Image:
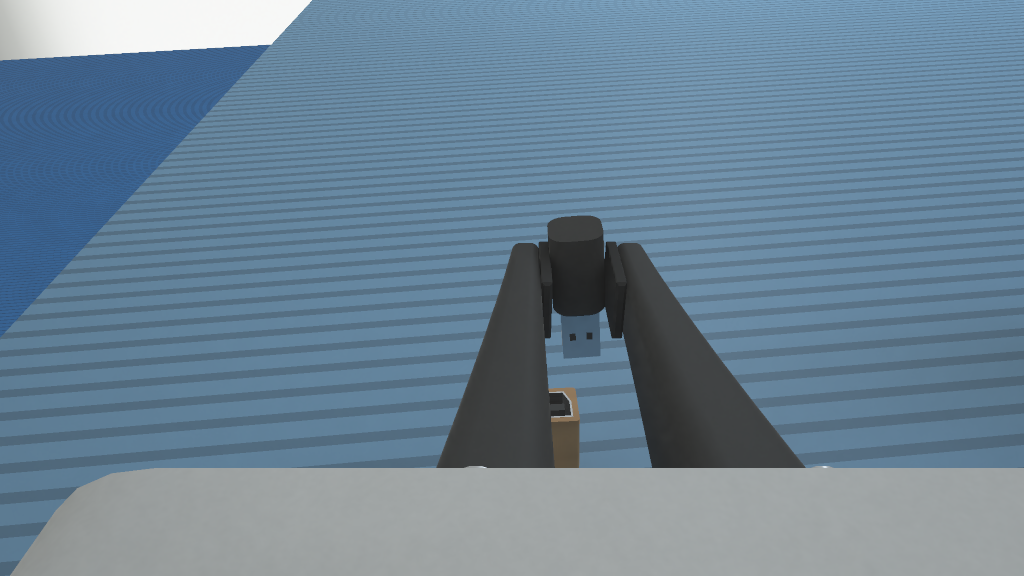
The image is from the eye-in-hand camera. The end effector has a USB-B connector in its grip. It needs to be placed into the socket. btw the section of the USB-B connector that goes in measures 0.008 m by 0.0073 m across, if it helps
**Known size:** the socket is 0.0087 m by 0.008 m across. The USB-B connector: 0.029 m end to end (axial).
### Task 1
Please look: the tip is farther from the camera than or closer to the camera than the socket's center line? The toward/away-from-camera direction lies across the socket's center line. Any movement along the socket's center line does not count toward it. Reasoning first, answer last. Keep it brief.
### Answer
Tip at (580, 348), socket at (550, 404)
Gap along the axis ≈ 13.7 mm
Pushed straight in, it lands at (580, 396)
Its miss has a component of 8.2 px farther from the camera
Scale that way ≈ 2.85 px/mm
Offset = 8.2 / 2.85 = 2.9 mm
Answer: Farther
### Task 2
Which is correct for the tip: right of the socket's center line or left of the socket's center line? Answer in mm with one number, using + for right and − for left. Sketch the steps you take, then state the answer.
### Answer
Tip at (580, 348), socket at (550, 404)
Gap along the axis ≈ 13.7 mm
Pushed straight in, it lands at (580, 396)
Its miss has a component of 29.6 px right
Scale that way ≈ 4.38 px/mm
Offset = 29.6 / 4.38 = 6.8 mm
Answer: 6.8
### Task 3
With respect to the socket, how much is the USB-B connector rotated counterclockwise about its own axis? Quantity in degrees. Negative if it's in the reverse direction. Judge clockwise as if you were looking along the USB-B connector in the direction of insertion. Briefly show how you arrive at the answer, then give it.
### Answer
Across its tip, its midline runs from (562, 349) to (598, 347)
Matched to the socket, that would run from (562, 349) to (598, 346)
So it's rolled about 1° clockwise
Answer: -1
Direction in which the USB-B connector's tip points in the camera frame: [0.09, 0.86, 0.51]
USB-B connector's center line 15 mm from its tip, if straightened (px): (581, 290)
